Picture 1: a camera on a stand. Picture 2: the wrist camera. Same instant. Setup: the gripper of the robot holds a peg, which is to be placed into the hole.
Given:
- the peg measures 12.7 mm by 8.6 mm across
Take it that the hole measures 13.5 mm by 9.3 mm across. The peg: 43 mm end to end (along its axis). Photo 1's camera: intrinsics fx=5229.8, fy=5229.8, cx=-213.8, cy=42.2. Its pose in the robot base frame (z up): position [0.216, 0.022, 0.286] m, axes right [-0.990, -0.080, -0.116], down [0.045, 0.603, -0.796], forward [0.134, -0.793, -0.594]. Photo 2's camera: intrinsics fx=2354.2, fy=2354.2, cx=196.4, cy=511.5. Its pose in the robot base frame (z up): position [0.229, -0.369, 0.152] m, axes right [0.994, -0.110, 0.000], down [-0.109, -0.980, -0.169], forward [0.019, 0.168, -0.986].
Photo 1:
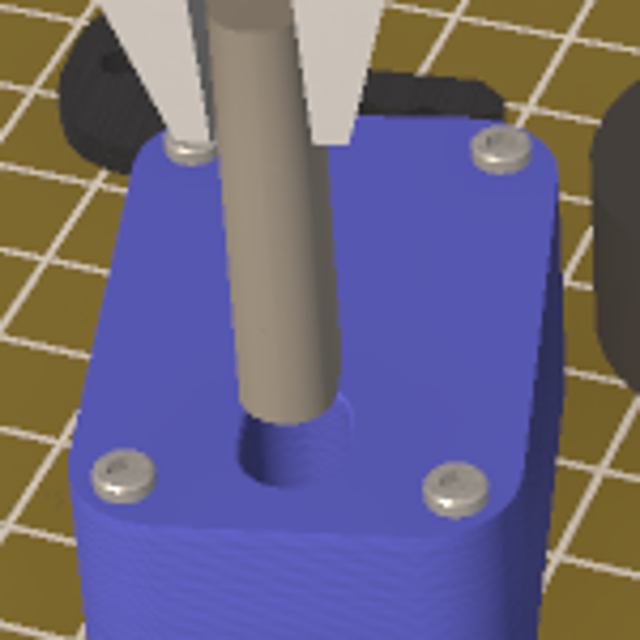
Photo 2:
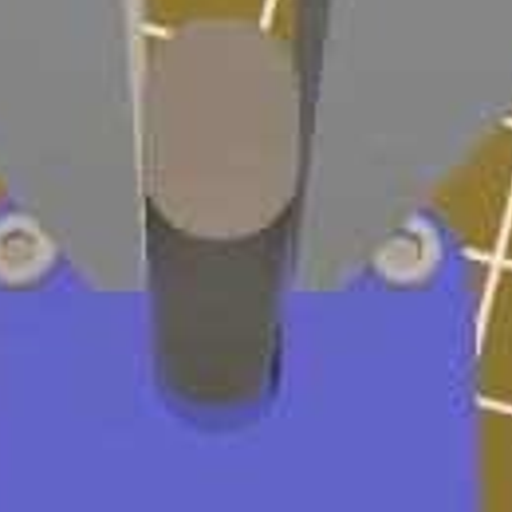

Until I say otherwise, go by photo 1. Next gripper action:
It's lined up and straight, so guide it straight in.
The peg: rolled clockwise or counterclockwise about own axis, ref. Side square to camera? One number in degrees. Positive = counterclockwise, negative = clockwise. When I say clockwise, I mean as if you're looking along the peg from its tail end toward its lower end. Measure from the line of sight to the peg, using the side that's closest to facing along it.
-9
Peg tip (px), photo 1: (291, 376)
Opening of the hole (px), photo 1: (295, 434)
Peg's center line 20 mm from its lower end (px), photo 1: (277, 198)
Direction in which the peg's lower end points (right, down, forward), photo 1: [0.12, 0.80, 0.59]
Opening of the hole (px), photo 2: (214, 346)
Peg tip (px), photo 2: (214, 320)
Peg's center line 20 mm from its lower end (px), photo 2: (217, 243)
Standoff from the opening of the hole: 7 mm
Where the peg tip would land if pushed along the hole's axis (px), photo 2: (214, 343)
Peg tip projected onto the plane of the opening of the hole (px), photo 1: (295, 436)
